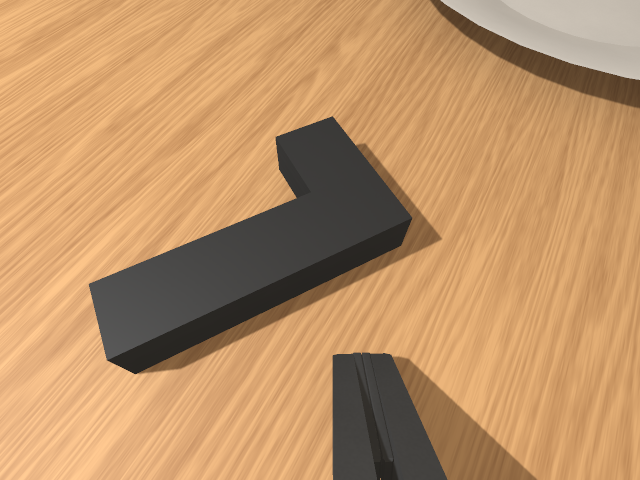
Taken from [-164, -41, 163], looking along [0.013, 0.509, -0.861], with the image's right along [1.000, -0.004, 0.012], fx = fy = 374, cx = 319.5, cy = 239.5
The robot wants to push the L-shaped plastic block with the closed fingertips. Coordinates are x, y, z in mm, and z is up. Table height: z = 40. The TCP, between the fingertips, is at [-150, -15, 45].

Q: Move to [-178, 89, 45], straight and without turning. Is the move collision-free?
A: No.
